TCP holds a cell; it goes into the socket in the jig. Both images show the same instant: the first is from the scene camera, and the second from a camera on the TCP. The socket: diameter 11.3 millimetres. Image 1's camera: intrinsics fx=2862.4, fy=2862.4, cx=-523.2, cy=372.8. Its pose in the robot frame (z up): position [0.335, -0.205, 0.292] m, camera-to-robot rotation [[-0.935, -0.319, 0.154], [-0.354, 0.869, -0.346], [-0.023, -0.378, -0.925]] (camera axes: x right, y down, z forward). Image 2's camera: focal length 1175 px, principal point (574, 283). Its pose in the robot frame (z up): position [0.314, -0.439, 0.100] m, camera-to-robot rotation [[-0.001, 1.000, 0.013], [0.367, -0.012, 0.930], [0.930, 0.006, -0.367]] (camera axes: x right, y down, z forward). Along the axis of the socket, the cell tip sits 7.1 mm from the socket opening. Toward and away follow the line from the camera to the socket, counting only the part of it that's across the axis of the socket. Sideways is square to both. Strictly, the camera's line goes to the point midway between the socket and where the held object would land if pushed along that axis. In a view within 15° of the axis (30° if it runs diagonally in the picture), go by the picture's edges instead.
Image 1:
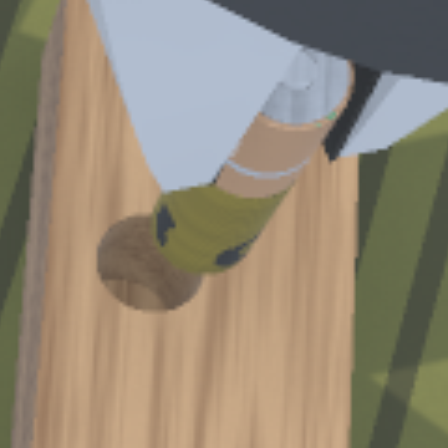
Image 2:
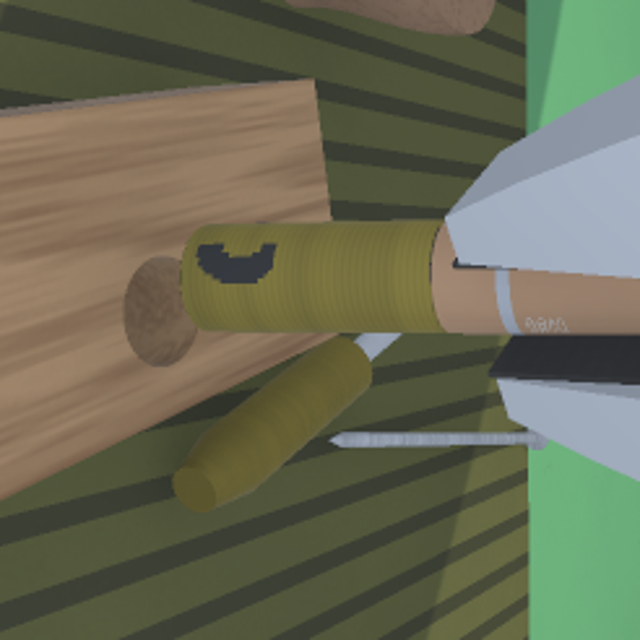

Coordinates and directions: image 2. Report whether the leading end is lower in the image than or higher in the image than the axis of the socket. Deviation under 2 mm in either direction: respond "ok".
higher
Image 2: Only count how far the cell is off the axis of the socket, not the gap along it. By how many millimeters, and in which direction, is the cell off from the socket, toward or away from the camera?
2.2 mm toward the camera
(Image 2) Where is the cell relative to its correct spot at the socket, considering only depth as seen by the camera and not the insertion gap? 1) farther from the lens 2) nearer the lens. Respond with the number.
2
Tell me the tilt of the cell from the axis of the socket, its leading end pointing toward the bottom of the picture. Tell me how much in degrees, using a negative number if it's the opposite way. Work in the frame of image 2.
0.8
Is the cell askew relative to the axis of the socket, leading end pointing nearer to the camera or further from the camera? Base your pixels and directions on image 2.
nearer
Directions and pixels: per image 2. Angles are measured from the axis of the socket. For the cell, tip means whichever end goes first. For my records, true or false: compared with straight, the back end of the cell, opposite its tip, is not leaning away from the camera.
False
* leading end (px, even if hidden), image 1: (201, 227)
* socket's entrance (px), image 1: (150, 262)
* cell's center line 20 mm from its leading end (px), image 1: (240, 162)
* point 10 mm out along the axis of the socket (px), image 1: (169, 221)
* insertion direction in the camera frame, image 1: [0.02, 0.38, 0.93]
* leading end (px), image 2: (207, 278)
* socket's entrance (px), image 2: (163, 311)
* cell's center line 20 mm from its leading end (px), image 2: (400, 276)
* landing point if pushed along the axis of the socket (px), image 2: (148, 277)
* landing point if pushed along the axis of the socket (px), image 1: (187, 256)
